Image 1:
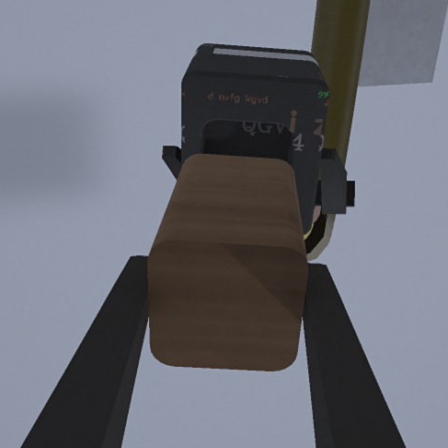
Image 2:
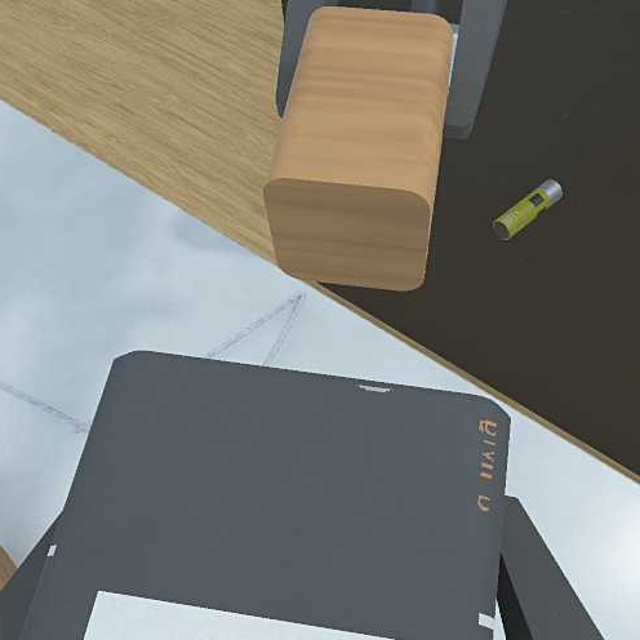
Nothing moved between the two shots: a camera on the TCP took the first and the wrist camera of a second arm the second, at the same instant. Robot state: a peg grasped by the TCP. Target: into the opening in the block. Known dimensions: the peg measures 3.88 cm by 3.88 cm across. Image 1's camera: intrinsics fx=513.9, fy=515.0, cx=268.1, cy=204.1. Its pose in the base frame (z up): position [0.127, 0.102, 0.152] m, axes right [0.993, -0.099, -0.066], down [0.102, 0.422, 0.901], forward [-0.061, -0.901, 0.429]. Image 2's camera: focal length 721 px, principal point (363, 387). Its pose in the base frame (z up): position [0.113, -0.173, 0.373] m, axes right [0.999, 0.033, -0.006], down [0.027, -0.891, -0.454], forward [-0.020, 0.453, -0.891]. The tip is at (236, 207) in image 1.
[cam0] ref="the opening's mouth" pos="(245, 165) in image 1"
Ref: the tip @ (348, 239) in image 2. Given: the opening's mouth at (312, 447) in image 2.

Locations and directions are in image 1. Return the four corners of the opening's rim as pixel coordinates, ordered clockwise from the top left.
(201, 119), (295, 125), (286, 208), (199, 203)
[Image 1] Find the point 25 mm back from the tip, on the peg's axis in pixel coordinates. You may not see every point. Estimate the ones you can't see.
(232, 242)
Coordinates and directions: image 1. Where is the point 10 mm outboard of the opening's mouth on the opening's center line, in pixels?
(245, 174)
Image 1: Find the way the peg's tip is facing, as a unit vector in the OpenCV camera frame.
[-0.01, -0.43, 0.90]
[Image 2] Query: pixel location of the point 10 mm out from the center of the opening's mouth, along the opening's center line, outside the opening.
(321, 402)
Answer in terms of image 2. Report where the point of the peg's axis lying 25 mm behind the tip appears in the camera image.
(362, 163)
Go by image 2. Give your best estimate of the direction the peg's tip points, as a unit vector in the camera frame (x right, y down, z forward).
[-0.14, 0.88, -0.45]
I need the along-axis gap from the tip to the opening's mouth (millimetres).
57.3
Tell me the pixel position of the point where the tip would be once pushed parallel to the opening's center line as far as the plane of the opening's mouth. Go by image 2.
(303, 460)
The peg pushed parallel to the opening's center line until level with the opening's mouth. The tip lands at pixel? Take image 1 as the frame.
(240, 147)
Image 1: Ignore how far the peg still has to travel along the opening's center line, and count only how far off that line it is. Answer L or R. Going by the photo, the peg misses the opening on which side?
L
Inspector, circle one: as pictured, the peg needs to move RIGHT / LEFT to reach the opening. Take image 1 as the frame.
Right
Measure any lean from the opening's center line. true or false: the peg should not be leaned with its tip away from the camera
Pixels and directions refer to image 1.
true
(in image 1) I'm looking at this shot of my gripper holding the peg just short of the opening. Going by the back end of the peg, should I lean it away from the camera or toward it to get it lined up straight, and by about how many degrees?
Away from the camera, 2°
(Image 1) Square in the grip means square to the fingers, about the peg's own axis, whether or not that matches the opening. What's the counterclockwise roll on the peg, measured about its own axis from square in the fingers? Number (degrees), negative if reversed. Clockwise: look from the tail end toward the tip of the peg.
0
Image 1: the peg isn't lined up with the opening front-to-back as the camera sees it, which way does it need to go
back, away from the camera
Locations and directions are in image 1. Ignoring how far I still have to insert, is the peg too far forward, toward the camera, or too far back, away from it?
It's too far forward.
